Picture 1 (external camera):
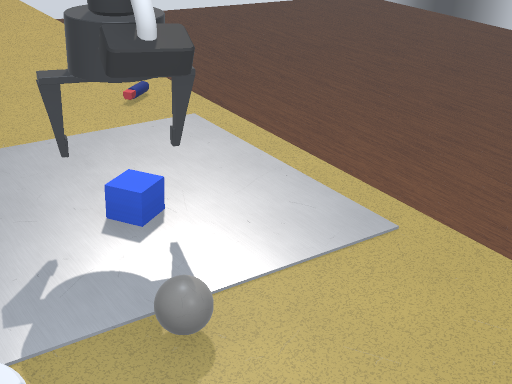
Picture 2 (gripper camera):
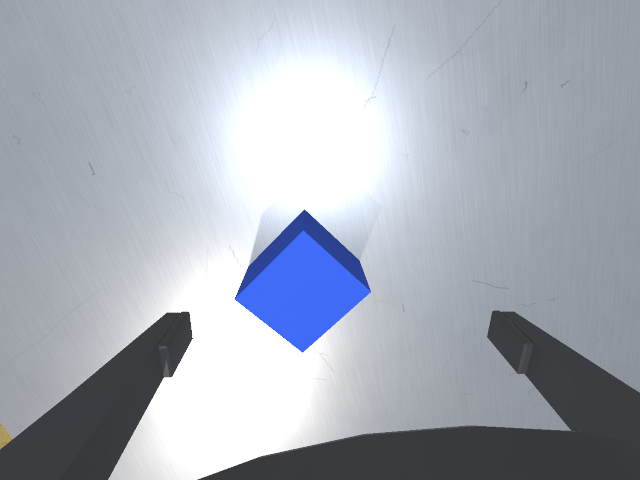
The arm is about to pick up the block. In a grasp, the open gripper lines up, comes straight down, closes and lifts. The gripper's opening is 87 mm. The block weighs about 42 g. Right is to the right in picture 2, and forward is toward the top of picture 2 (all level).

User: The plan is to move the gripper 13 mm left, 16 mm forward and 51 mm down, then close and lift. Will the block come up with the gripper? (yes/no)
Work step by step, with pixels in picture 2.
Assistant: Open fingertips: (194, 222) and (403, 224)
Their height above the table: 15 mm
Way in: clear.
The fingers overlap it by 17 mm from their tips.
They only catch its edge, so the first finger pushes it aside.
Answer: no
